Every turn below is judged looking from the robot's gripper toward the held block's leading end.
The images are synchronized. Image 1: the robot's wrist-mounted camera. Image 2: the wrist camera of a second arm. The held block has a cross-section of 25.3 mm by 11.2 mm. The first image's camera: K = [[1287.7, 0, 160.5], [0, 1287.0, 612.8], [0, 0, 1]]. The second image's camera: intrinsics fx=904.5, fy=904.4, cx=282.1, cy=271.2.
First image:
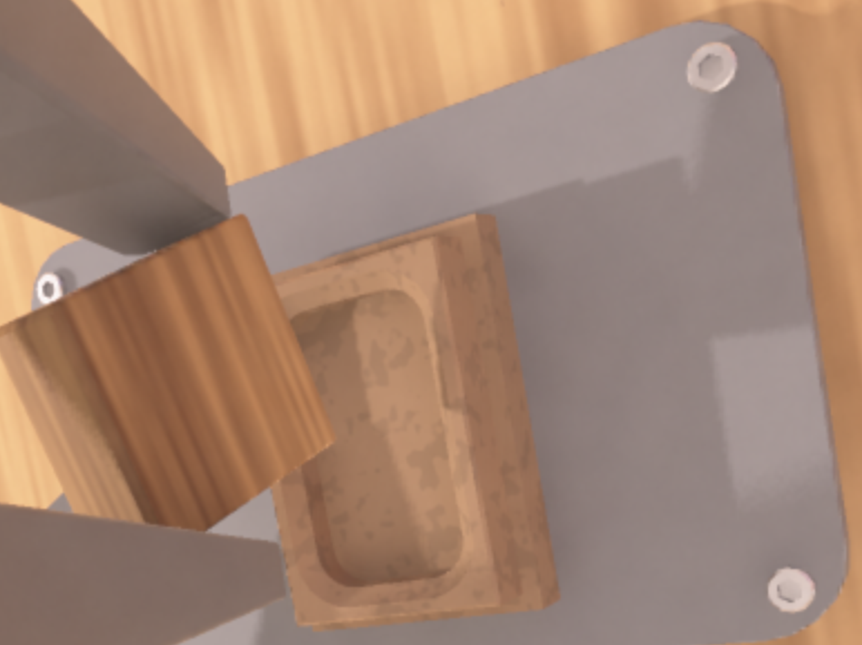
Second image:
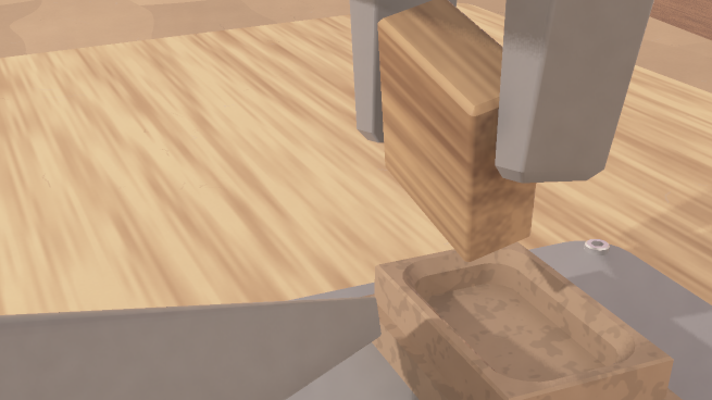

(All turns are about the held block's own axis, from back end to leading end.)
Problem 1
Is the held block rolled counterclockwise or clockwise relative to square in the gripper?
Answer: Clockwise
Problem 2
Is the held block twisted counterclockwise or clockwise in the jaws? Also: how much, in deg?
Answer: 5° clockwise
